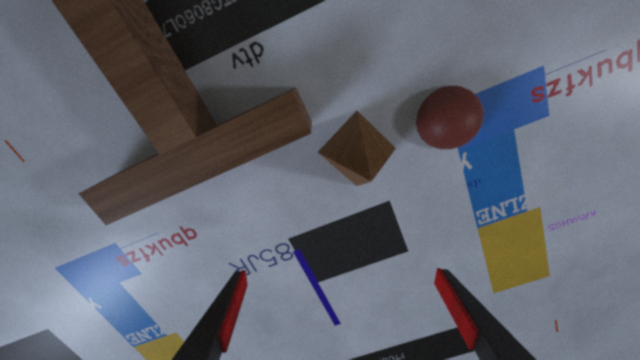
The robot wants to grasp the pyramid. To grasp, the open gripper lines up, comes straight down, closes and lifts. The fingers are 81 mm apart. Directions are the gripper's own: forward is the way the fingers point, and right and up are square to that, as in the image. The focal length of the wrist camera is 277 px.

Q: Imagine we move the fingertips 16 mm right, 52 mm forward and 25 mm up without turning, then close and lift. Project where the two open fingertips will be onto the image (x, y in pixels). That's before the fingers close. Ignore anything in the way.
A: (291, 178) and (433, 177)

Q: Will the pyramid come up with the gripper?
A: No.
